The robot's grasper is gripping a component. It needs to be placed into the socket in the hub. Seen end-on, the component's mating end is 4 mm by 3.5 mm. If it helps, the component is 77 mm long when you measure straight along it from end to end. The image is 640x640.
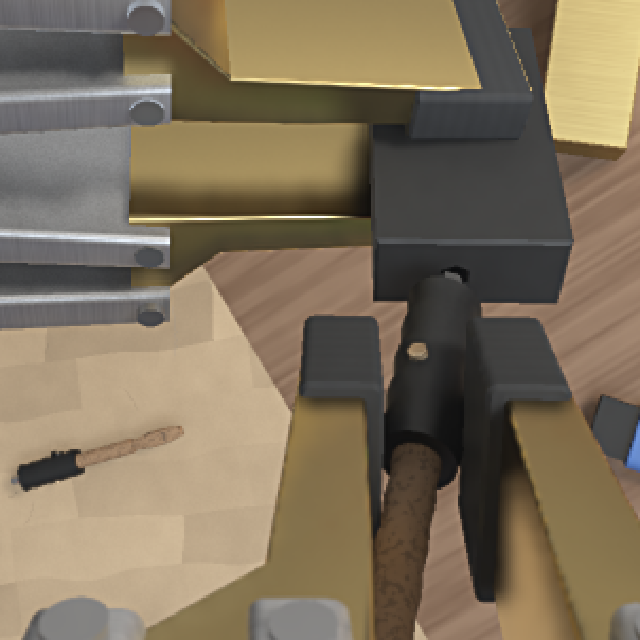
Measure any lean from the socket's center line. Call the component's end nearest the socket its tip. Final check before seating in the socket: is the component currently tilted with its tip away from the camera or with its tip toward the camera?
It is tilted with its tip 10° away from the camera.
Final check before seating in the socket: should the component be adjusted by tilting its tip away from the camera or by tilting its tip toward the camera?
It should be adjusted by tilting its tip 10° toward the camera.
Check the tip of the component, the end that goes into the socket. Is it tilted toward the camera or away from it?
Away from it
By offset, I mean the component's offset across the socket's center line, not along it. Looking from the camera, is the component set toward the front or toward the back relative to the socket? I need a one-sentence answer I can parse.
It is set toward the front.
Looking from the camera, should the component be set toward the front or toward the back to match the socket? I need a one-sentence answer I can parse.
It should be set toward the back.
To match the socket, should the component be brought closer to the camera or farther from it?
Farther
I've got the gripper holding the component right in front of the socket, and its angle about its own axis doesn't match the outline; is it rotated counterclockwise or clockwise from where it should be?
It's rotated 21° counterclockwise from where it should be.
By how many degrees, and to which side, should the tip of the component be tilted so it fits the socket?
10° to the left
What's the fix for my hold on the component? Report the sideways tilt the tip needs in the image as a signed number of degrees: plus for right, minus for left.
-10°
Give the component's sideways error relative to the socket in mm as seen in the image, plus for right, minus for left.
-0.8 mm
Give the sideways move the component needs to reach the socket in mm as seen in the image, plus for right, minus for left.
+0.8 mm
